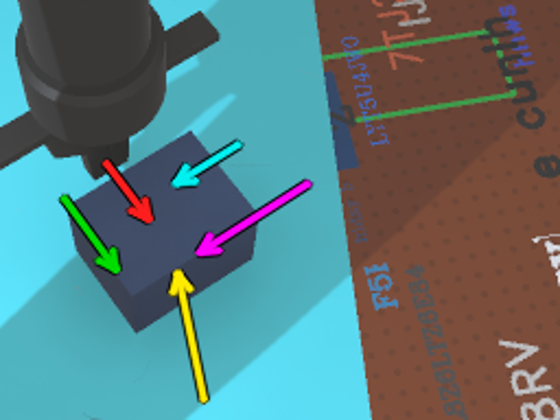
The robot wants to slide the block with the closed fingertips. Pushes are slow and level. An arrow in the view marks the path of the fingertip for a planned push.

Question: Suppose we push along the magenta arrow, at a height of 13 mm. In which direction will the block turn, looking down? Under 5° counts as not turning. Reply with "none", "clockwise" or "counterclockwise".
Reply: clockwise
